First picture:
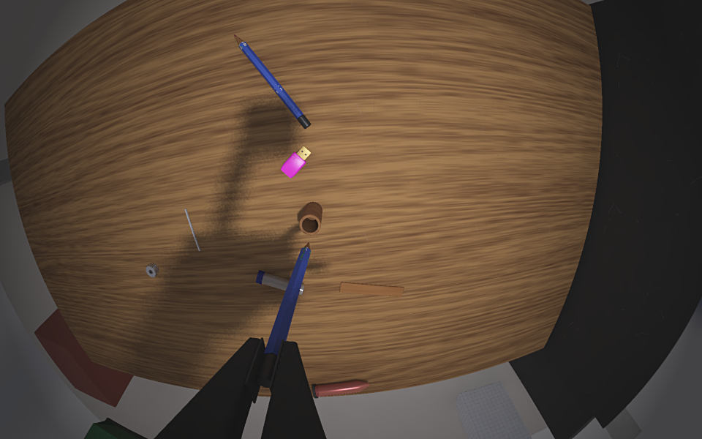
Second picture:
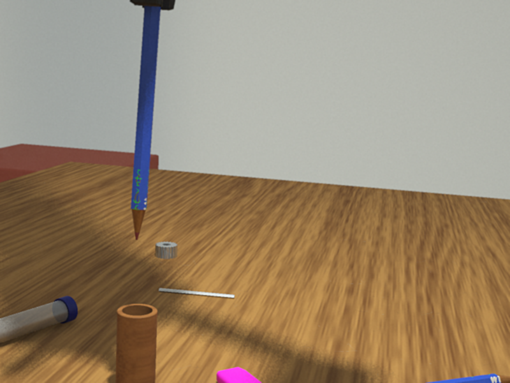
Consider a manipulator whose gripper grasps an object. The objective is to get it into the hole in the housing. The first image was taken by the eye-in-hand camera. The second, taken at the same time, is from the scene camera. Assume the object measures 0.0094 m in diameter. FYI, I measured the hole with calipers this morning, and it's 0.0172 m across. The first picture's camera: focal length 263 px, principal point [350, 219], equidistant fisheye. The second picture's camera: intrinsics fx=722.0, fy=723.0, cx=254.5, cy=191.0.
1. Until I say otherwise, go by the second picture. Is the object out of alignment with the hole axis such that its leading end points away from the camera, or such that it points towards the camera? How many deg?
towards, 2.6°
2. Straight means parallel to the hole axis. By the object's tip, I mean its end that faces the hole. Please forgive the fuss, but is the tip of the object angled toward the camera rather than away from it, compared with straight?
Yes
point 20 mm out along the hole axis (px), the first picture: [308, 232]
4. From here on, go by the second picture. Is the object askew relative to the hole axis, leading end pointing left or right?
left
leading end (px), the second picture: [136, 239]
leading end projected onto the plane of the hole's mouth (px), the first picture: [312, 225]
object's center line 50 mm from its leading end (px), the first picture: [299, 271]
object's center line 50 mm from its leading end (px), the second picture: [142, 149]
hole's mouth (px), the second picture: [137, 310]
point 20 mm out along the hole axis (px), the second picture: [138, 276]
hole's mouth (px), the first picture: [310, 225]
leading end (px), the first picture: [308, 242]
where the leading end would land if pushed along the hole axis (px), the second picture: [134, 311]
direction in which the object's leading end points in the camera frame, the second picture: [-0.09, 0.99, 0.13]
